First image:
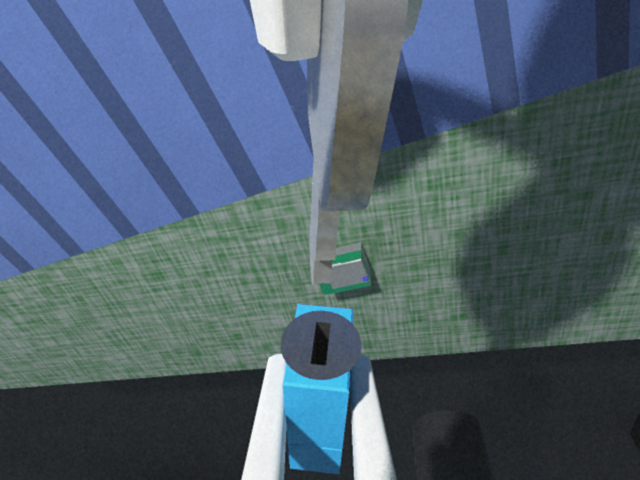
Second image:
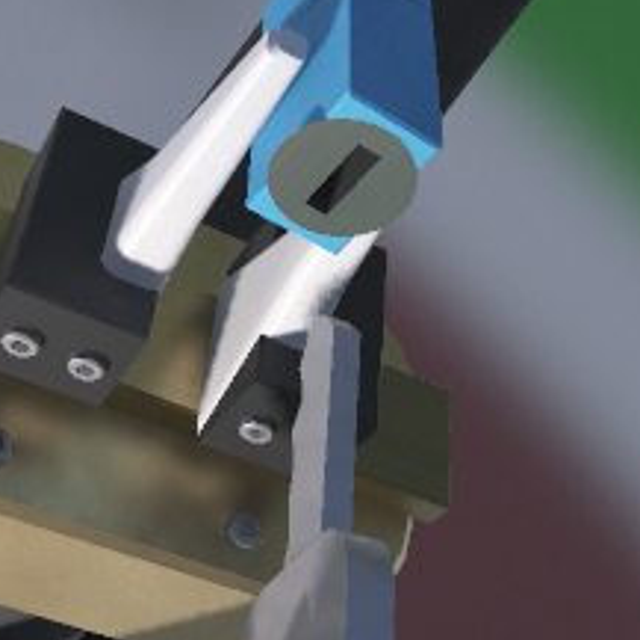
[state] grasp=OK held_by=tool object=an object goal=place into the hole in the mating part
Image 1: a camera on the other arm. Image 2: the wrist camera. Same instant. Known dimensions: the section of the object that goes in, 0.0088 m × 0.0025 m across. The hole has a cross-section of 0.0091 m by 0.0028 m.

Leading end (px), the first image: (319, 276)
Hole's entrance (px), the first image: (320, 342)
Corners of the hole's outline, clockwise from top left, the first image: (316, 321), (330, 323), (326, 365), (310, 364)
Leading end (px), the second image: (328, 326)
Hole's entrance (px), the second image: (342, 180)
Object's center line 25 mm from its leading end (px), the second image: (310, 596)
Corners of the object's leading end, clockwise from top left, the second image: (321, 314), (347, 322), (335, 337), (309, 330)
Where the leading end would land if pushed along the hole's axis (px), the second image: (331, 187)
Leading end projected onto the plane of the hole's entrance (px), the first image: (318, 348)
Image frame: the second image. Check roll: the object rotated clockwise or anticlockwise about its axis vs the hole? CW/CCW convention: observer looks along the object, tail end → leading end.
Anticlockwise
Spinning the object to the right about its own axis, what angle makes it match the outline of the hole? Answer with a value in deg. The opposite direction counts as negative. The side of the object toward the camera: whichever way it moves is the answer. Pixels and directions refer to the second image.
+12
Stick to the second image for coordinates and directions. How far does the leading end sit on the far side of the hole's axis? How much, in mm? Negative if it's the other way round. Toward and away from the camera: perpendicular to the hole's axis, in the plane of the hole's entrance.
+0.9
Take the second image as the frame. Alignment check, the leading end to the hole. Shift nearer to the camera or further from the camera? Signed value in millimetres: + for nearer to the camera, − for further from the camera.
+0.9
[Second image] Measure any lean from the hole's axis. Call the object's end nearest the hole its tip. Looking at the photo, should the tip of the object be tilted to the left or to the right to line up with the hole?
To the left.
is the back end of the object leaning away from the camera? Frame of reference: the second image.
yes
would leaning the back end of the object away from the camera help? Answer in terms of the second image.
no
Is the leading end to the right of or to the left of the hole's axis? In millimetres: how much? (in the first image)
Left, 0.5 mm
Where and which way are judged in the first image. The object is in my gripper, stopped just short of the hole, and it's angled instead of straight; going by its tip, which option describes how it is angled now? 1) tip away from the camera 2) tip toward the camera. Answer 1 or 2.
1
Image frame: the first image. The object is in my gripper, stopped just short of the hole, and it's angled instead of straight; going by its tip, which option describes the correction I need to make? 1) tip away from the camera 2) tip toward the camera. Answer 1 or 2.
2
